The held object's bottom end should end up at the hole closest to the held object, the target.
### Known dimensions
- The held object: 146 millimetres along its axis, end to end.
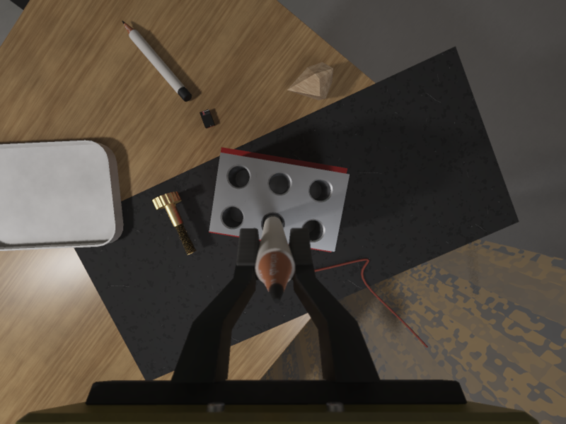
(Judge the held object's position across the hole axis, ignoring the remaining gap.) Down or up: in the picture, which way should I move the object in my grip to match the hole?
down
